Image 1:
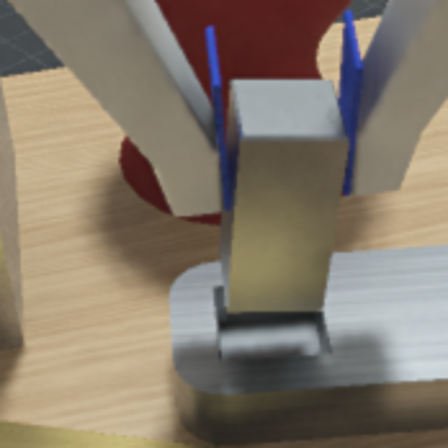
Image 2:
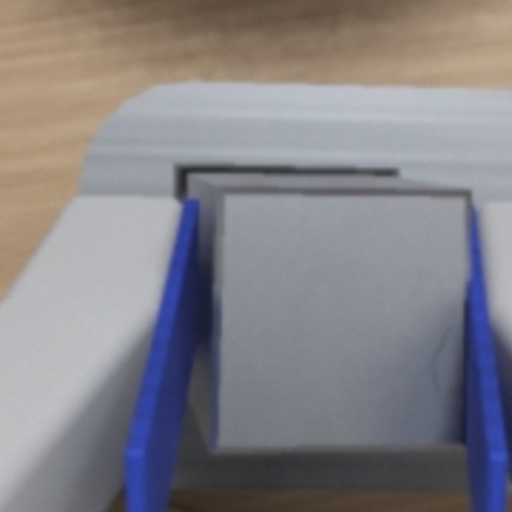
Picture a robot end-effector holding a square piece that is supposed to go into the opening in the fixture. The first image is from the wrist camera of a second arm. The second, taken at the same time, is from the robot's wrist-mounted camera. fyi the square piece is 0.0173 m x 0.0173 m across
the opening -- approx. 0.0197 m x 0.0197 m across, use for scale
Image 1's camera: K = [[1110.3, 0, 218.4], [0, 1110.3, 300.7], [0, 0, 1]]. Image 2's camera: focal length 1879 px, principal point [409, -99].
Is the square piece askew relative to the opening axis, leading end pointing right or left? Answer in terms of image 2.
Left
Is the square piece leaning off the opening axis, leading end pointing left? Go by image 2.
Yes
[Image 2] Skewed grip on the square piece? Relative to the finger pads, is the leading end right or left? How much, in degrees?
8° left
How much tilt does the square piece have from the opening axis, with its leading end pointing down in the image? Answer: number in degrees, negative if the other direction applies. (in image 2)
-1
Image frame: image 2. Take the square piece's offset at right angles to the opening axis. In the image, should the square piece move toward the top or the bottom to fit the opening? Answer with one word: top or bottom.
bottom
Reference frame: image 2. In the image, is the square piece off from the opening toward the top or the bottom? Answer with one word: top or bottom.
top
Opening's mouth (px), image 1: [270, 318]
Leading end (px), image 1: [269, 281]
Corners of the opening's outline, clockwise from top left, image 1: [214, 288], [315, 280], [329, 351], [221, 360]
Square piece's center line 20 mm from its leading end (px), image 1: [278, 194]
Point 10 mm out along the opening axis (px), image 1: [269, 279]
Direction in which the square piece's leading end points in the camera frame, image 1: [-0.05, 0.73, 0.68]
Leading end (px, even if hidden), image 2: [285, 275]
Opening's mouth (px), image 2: [283, 279]
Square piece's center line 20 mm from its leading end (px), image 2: [312, 296]
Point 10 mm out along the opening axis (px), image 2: [285, 288]
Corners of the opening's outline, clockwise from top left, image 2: [178, 167], [394, 172], [389, 392], [169, 389]
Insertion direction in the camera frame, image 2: [-0.08, 0.13, 0.99]
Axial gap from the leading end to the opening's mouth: 8.6 mm
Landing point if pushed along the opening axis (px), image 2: [283, 269]
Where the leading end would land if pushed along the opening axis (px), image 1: [269, 315]
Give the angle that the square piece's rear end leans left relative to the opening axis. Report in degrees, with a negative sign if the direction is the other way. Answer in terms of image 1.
-5
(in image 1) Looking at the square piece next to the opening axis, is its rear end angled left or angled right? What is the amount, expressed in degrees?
5° right
